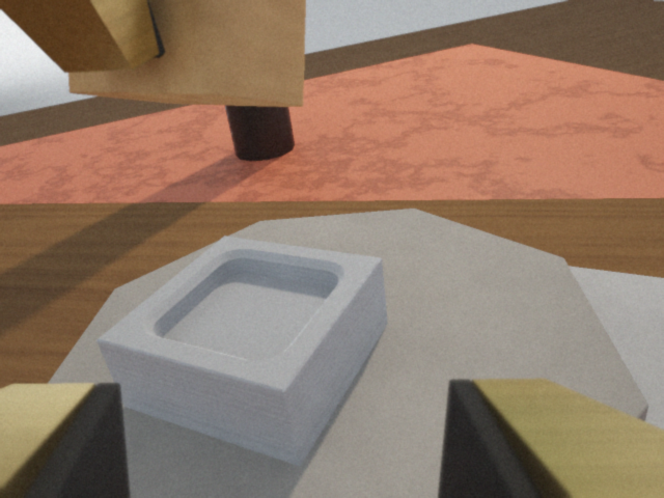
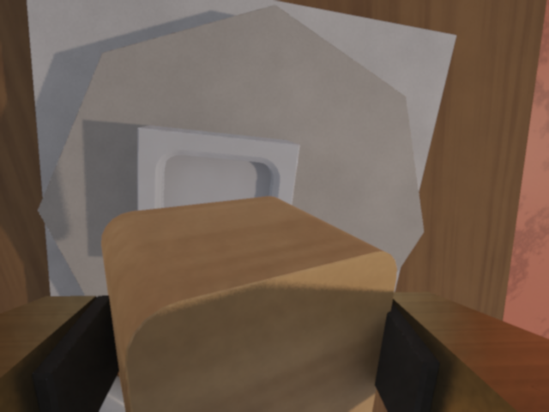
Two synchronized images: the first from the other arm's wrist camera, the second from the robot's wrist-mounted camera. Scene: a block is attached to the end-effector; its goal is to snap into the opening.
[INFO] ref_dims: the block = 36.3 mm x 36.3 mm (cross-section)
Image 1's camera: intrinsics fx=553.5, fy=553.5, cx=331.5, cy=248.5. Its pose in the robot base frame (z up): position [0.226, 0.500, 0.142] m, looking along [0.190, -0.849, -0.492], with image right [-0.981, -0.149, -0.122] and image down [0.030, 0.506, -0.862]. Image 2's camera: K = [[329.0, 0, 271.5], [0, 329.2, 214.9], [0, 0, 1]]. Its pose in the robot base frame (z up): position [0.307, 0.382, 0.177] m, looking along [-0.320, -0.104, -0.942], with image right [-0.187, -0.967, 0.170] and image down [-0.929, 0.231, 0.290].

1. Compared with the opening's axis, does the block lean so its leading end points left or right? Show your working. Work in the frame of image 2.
Leading end at (208, 287)
20 mm back along its center line: (252, 349)
If it were straight, that would be at (206, 355)
The difference has a component of 45.9 px right
At about 6.7 px/mm, that's 45.9 / 6.7 = 6.9 mm
Its tail end leans asin(6.9 / 20) = 20° that way, so its leading end points left
So: left
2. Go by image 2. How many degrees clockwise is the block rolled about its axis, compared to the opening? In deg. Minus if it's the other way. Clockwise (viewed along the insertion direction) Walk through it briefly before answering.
Across its leading end, its midline runs from (110, 311) to (283, 269)
Matched to the opening, that would run from (109, 304) to (283, 275)
So it's rolled about 5° counterclockwise
So: -5
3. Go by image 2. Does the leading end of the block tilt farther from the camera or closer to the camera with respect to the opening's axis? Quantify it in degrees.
closer, 2°
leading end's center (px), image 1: (194, 100)
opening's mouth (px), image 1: (247, 295)
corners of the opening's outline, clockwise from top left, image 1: (140, 326), (229, 249), (345, 267), (271, 359)
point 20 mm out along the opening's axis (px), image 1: (230, 227)
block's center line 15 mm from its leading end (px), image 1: (193, 23)
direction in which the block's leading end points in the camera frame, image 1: [-0.04, 0.98, 0.21]
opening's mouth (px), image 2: (217, 213)
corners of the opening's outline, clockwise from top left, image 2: (161, 154), (276, 164), (264, 264), (159, 261)
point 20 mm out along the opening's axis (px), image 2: (218, 233)
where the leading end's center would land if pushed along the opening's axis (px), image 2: (210, 215)
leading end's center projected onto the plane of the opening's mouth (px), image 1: (244, 301)
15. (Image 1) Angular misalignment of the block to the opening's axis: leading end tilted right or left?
left
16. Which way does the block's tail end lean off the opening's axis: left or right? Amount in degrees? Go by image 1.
right, 13°
